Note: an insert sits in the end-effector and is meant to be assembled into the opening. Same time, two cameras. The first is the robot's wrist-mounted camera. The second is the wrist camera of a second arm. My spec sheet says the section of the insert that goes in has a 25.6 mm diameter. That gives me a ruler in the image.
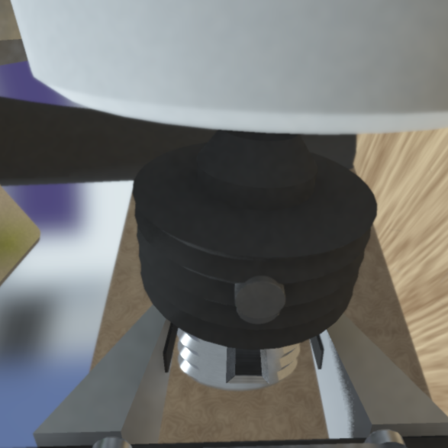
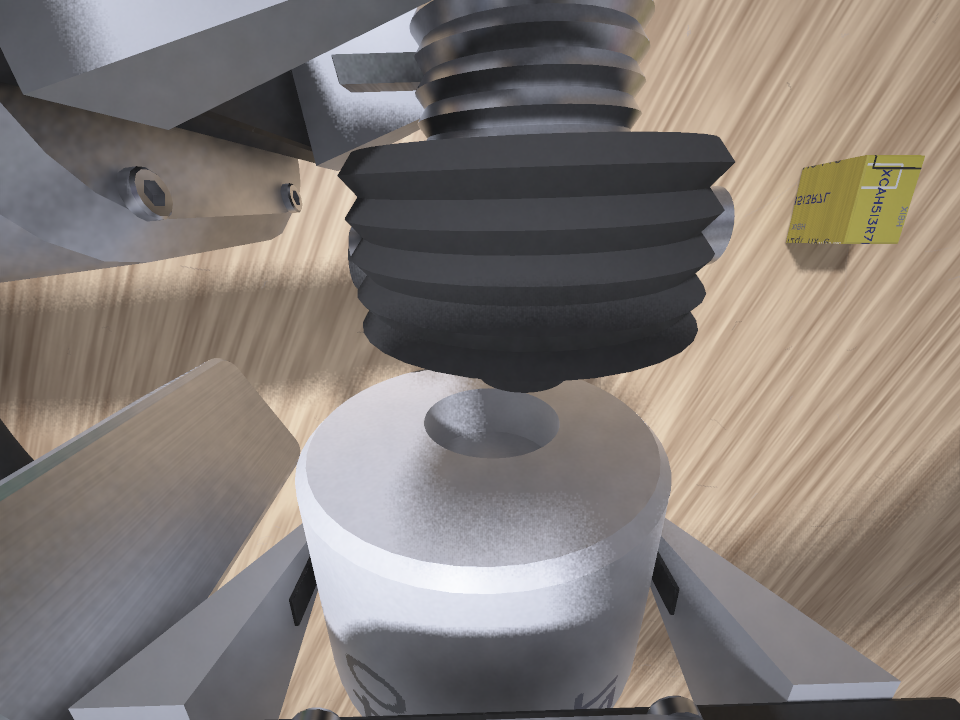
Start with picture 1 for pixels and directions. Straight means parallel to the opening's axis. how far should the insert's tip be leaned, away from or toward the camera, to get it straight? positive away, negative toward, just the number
-2°

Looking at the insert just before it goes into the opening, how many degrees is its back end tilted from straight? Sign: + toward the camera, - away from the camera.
+2°

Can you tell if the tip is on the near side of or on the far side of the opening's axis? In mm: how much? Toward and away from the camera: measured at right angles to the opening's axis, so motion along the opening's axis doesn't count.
far side, 4.5 mm

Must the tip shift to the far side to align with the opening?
no

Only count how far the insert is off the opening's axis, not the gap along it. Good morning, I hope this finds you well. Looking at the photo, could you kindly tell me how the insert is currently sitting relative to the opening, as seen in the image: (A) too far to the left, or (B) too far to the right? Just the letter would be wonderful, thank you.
A

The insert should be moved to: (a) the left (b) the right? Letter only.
b
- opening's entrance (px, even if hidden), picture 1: (290, 70)
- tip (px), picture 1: (260, 128)
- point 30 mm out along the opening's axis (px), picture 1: (279, 215)
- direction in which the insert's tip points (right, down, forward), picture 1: [0.07, -0.90, -0.42]
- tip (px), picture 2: (521, 370)
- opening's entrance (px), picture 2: (491, 417)
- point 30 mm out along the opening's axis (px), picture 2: (492, 263)
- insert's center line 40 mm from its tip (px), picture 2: (526, 101)
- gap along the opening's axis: 12.0 mm
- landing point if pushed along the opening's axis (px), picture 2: (519, 429)
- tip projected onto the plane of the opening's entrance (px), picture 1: (262, 66)

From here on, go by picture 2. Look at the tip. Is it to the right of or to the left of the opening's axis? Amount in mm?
right, 5.5 mm

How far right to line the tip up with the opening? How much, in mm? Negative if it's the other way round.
-5.5
